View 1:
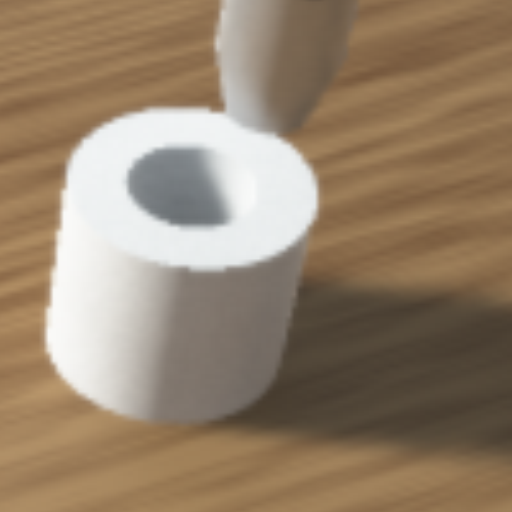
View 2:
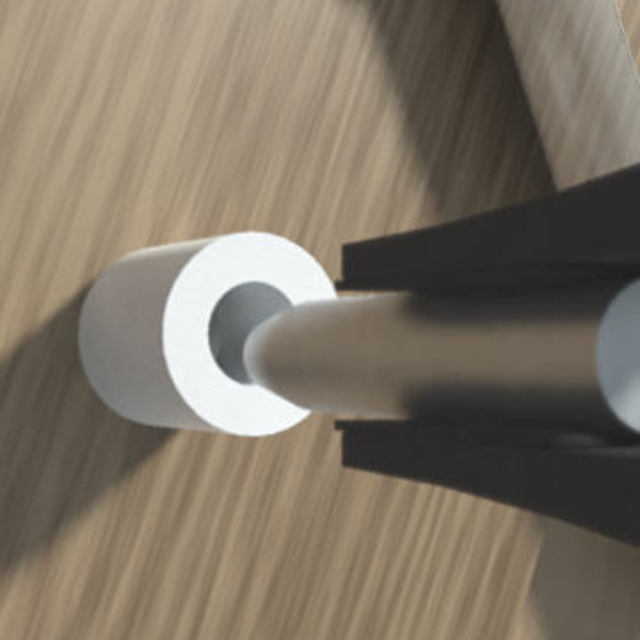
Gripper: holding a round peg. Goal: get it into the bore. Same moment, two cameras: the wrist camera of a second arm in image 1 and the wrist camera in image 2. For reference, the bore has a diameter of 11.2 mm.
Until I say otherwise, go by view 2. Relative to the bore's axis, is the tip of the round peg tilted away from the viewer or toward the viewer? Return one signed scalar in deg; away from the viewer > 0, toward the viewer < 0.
0
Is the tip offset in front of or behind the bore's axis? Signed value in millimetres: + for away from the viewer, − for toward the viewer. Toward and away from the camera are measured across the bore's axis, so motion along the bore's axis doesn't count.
-4.5
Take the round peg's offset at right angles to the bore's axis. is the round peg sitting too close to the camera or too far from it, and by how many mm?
too close to the camera, 4.5 mm
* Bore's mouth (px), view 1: (191, 185)
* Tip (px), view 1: (267, 108)
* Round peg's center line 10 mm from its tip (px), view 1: (288, 9)
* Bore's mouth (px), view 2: (254, 333)
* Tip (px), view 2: (275, 355)
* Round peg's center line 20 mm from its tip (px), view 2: (429, 355)
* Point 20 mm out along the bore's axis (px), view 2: (390, 330)
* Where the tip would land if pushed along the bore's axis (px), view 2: (217, 355)
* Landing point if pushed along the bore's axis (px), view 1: (248, 198)
